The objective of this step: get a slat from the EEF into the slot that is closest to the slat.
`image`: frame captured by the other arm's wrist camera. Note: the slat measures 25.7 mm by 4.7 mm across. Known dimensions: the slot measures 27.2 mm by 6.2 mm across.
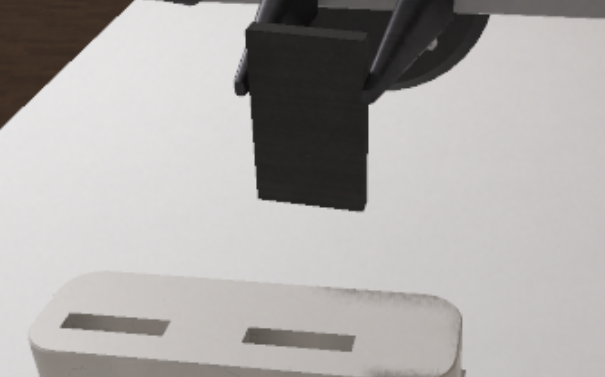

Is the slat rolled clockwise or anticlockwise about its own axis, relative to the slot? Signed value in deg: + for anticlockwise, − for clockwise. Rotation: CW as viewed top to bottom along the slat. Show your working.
Across its bottom, its midline runs from [260, 194] to [365, 207]
Matched to the slot, that would run from [260, 195] to [365, 206]
So it's rolled about 2° clockwise
Final answer: -2
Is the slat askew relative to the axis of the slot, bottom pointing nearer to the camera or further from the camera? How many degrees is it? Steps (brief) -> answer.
Bottom at [312, 200]
30 mm back along its center line: [308, 87]
If it were straight, that would be at [303, 83]
The difference has a component of 3.4 px nearer to the camera
At about 1.84 px/mm, that's 3.4 / 1.84 = 1.8 mm
Its top leans asin(1.8 / 30) = 3° that way, so its bottom points further from the camera
Final answer: 3° further
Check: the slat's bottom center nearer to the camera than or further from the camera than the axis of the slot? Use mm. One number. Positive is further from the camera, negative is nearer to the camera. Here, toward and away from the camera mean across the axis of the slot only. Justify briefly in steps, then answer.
Bottom at [312, 200], slot at [298, 339]
Gap along the axis ≈ 31.3 mm
Pushed straight in, it lands at [320, 305]
Its miss has a component of 31.3 px further from the camera
Scale that way ≈ 2.49 px/mm
Offset = 31.3 / 2.49 = 12.6 mm
Final answer: 12.6
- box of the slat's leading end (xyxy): [257, 189, 367, 213]
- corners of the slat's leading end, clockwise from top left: [263, 189], [367, 202], [363, 213], [257, 199]
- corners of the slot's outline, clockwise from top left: [248, 326], [356, 335], [351, 352], [241, 342]
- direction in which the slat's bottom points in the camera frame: [-0.01, 0.81, 0.58]
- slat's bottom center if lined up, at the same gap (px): [288, 231]
